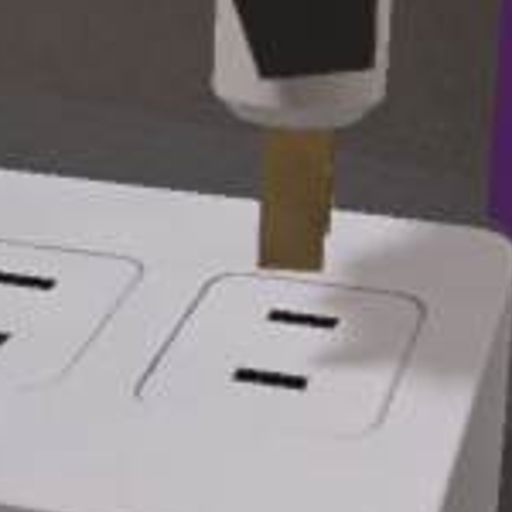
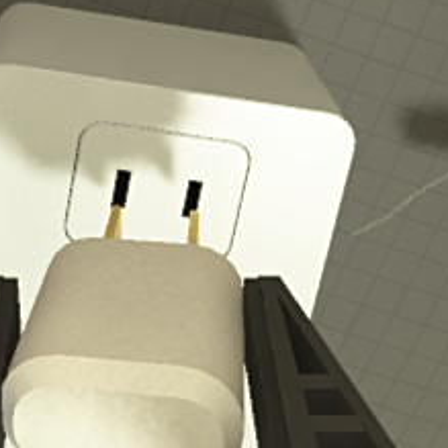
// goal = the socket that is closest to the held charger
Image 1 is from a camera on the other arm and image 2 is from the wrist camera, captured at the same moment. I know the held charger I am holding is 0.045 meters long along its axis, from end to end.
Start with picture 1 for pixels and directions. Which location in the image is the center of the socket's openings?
[287, 348]
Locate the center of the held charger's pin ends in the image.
[295, 251]
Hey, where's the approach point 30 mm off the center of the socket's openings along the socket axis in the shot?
[291, 69]
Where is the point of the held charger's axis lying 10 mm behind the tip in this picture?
[299, 153]
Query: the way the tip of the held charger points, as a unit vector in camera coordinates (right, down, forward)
[-0.05, 0.96, 0.27]
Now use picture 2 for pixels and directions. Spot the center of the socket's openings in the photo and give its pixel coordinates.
[156, 194]
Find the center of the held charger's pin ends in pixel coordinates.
[156, 224]
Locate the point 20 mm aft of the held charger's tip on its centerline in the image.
[141, 300]
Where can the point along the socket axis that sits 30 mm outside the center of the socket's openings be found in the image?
[169, 303]
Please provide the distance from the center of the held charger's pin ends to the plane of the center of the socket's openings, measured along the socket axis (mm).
10.6 mm
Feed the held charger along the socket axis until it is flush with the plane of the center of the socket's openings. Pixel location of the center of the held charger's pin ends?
[152, 191]
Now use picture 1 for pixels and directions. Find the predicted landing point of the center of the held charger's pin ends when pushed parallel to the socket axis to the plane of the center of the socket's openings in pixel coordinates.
[293, 344]
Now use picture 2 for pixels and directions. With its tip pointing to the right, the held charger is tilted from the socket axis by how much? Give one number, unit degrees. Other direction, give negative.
9
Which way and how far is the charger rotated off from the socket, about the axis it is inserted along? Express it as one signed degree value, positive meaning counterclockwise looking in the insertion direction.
+10°
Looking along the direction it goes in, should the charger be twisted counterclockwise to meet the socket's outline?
No.
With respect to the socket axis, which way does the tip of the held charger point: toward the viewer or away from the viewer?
Away
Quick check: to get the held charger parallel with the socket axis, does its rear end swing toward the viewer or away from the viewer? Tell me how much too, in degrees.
Away, 2°
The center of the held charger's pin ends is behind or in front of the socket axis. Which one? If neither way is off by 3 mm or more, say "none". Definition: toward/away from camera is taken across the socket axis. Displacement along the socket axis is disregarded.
none
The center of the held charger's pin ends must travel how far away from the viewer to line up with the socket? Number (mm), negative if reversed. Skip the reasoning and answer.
0.6
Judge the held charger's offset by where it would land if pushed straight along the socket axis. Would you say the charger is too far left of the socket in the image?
Yes
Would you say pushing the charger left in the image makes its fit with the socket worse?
Yes
